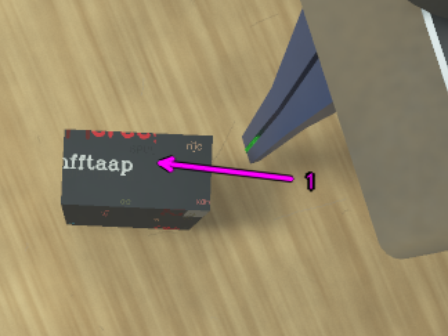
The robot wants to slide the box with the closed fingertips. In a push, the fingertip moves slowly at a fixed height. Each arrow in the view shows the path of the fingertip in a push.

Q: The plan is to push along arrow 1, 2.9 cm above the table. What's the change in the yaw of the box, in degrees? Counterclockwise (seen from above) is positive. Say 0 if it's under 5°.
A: 20

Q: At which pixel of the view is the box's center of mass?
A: (132, 184)

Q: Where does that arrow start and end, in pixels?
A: From (291, 178) to (160, 162)
